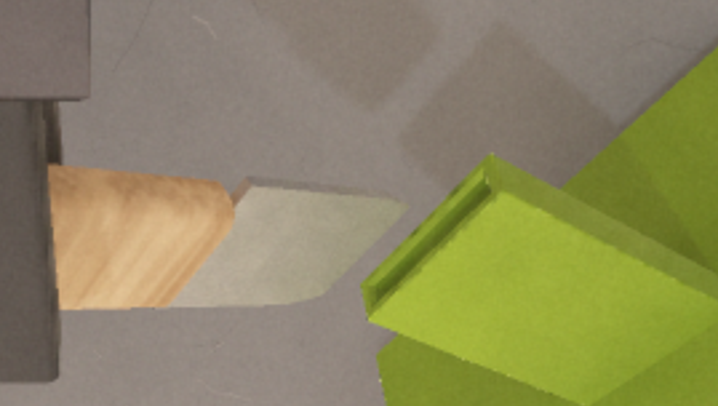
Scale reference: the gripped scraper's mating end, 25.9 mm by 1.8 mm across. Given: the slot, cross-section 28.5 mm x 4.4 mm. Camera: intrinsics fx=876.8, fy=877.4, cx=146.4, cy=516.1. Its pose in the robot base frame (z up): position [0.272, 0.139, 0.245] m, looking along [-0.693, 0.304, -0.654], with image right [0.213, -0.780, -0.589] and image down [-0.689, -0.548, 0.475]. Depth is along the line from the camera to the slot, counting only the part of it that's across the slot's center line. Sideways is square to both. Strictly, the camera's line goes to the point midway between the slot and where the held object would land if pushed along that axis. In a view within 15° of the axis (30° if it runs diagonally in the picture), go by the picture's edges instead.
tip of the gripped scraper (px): (361, 252)
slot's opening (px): (424, 242)
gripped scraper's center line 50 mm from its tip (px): (141, 245)
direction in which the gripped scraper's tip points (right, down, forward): [0.76, -0.17, 0.63]
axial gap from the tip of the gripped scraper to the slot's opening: 13.3 mm
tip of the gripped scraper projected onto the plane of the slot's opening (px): (419, 277)

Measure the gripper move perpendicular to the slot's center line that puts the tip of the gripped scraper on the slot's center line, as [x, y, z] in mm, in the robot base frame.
[4.1, 3.0, -4.5]

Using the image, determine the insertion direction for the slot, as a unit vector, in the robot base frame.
[-0.25, -0.68, -0.69]

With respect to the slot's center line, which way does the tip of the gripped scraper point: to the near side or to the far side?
far side

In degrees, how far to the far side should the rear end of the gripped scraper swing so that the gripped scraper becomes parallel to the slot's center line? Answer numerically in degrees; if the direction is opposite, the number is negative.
24

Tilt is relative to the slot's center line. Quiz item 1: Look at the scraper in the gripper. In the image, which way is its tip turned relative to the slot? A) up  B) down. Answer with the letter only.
A

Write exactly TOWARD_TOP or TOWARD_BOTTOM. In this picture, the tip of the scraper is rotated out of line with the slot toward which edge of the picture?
TOWARD_TOP

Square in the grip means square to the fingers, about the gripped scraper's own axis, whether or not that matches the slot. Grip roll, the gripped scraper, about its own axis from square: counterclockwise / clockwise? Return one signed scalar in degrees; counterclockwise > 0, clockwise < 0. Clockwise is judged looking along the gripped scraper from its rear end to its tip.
1

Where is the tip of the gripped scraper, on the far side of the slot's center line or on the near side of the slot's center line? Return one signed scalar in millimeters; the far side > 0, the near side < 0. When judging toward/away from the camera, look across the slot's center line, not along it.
-3.7

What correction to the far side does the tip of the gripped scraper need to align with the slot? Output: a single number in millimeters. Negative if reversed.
3.7
